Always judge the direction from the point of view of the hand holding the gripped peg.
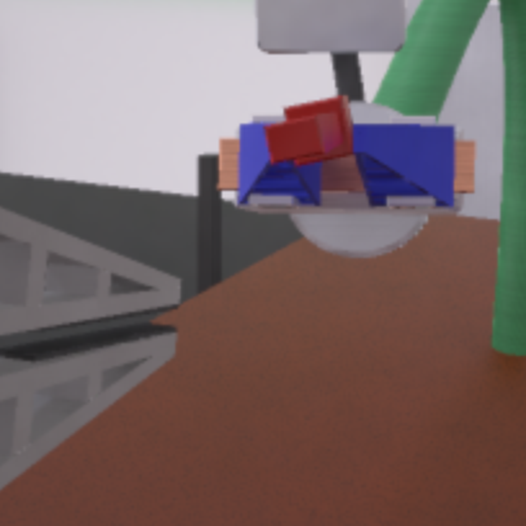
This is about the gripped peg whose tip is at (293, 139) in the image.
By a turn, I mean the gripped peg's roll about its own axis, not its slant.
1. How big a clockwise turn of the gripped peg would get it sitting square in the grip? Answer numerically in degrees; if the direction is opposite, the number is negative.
-12
